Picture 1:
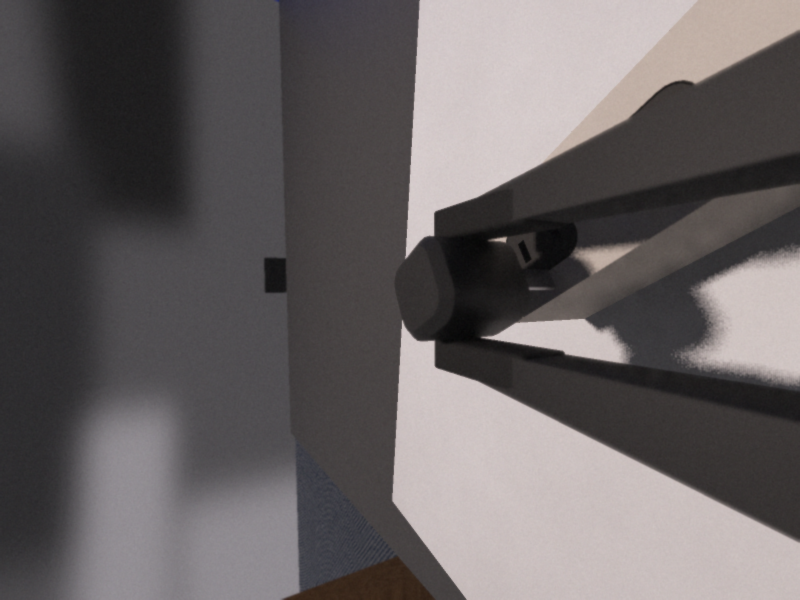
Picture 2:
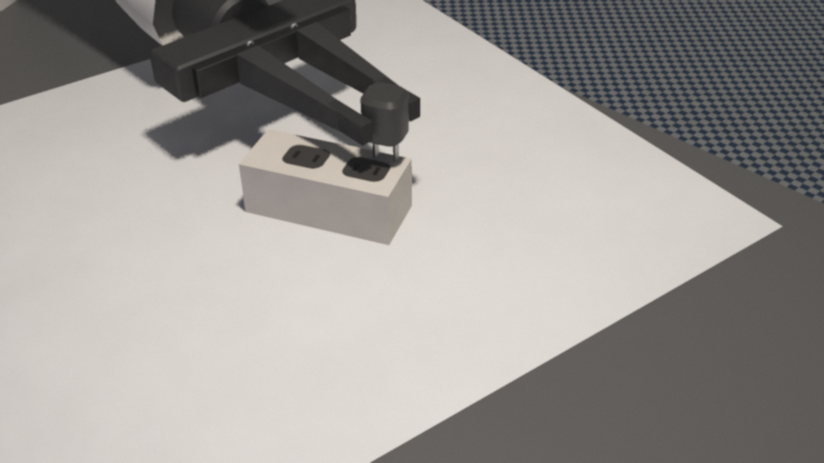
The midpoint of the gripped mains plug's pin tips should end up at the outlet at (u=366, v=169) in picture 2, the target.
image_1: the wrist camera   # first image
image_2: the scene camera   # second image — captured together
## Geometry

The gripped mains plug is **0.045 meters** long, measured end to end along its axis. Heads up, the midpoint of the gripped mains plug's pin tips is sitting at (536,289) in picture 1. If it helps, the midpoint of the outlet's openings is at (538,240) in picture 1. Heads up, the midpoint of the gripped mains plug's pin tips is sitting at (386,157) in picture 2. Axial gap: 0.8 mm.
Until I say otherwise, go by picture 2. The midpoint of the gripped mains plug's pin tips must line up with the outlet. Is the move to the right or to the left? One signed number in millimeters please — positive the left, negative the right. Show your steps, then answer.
Tip at (386,157), outlet at (366,169)
Gap along the axis ≈ 0.8 mm
Pushed straight in, it lands at (386,158)
Its miss has a component of 20.0 px to the right
Scale that way ≈ 1.7 px/mm
Offset = 20.0 / 1.7 = 11.8 mm
Answer: 11.8

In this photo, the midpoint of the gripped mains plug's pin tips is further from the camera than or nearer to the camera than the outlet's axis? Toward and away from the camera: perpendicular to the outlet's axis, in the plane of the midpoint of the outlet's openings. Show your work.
Picture 2: tip at (386,157), outlet at (366,169)
Picture 1: tip at (536,289), outlet at (538,240)
Let g be the gap along the axis, d the offset away from picture 2's camera, and s the offset to the right in picture 2
s ≈ 11.8 mm
In picture 2 it looks 6.5 mm out along the axis: 0.81 g + 0.59 d - 0.01 s = 6.5
In picture 1 it looks -1.6 mm out along the axis: 0.68 g - 0.64 d + 0.36 s = -1.6
Solving: g = 0.9 mm, d = 10.0 mm
Answer: Further

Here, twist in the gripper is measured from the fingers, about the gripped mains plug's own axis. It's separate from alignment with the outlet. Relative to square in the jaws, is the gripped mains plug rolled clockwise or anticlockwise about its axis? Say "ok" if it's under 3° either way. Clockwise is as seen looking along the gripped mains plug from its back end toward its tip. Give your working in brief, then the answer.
Across its tip, its midline runs from (374,155) to (397,159)
Square in the fingers, that would run from (378,152) to (394,162)
So it's rolled about 28° anticlockwise
Answer: Anticlockwise

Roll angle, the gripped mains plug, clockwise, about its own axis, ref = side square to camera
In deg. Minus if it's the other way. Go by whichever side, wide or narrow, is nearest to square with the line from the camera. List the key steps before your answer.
Across its tip, its midline runs from (374,155) to (397,159)
Square to the camera, that would run from (374,157) to (398,157)
So it's rolled about 22° clockwise
Answer: 22
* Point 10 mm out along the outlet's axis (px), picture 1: (514,238)
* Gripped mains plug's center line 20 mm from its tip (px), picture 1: (487,289)
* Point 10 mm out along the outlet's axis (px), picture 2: (365,155)
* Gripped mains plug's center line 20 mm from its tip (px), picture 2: (385,129)
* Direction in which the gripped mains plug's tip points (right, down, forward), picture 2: [0.00, 0.77, 0.64]
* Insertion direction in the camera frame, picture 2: [0.00, 0.77, 0.64]
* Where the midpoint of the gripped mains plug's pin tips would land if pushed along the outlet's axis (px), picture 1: (538,289)

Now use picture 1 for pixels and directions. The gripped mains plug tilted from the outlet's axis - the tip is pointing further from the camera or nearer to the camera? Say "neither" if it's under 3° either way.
neither
